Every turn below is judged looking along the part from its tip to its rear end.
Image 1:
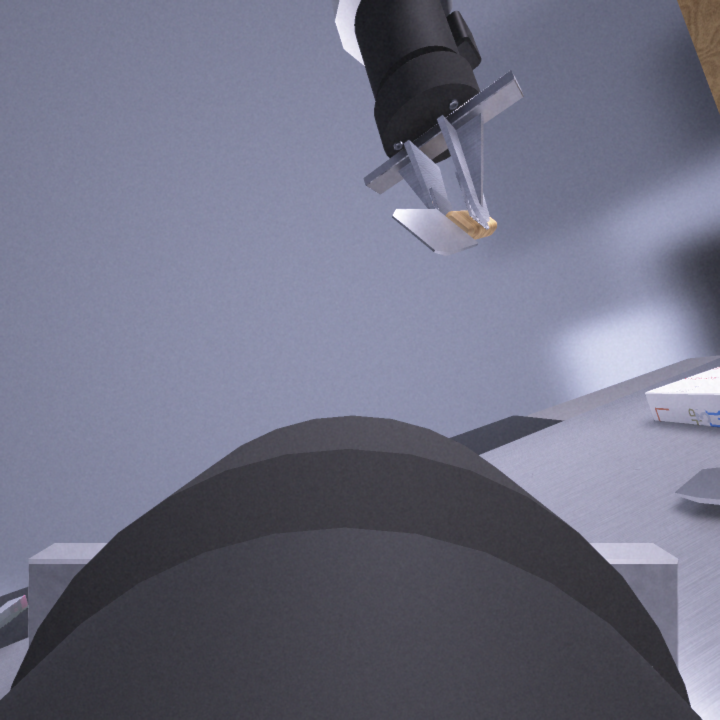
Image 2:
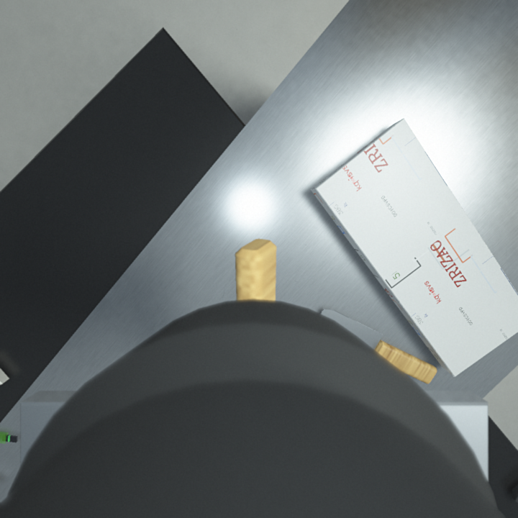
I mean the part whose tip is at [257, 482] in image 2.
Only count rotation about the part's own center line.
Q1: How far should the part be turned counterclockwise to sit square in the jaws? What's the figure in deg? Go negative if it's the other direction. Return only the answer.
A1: -26
